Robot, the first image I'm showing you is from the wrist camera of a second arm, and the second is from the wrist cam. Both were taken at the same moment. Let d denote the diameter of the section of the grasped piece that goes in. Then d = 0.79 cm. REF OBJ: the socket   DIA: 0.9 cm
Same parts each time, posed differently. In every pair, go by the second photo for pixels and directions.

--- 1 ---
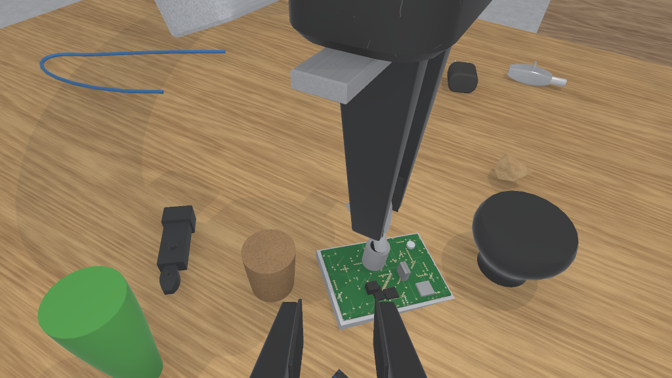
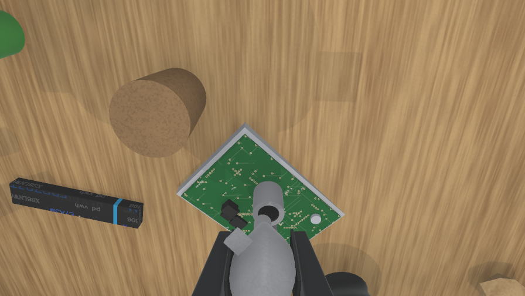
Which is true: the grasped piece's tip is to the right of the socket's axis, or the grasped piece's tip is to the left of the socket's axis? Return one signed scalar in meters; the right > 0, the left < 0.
-0.003

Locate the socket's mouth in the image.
(268, 214)

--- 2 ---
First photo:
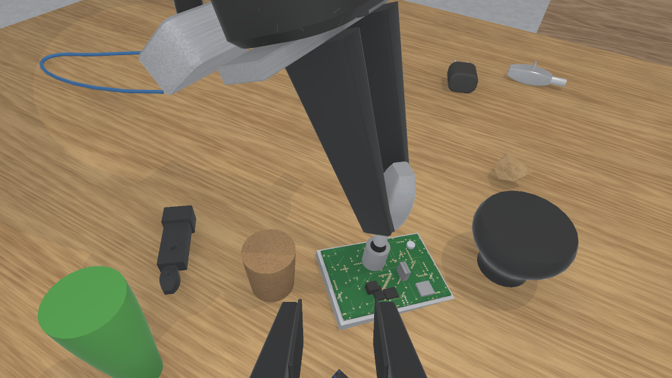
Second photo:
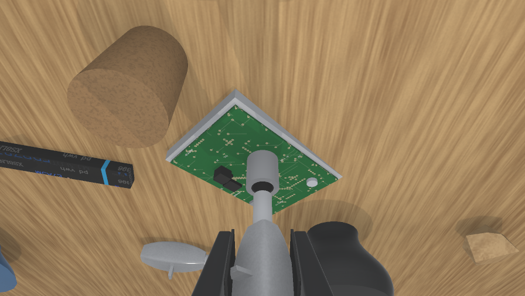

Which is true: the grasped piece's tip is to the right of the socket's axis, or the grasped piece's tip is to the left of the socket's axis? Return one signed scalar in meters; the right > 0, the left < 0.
0.000

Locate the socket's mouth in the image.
(262, 188)

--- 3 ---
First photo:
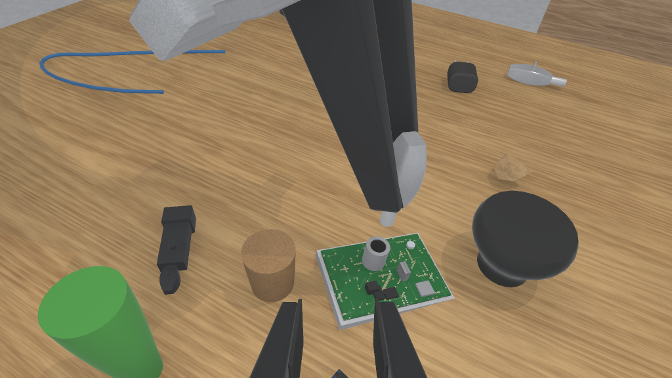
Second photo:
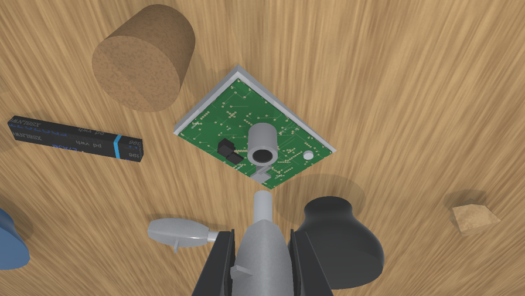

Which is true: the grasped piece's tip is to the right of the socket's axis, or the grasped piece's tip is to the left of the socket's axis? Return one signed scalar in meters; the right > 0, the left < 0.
0.000

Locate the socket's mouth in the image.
(262, 156)

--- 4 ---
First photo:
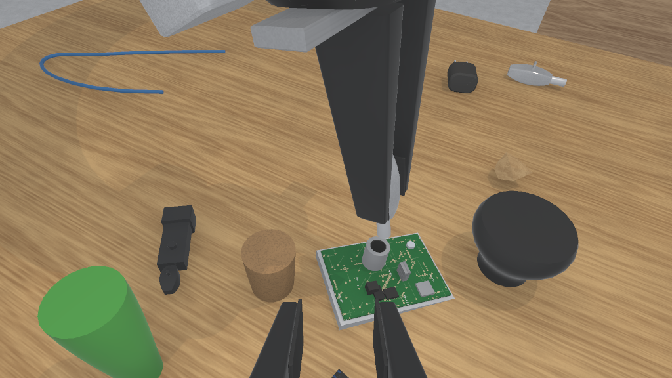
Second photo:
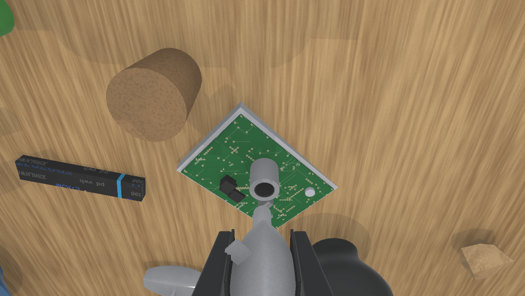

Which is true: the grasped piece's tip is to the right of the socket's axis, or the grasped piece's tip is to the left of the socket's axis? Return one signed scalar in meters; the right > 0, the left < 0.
-0.001

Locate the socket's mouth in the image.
(264, 190)
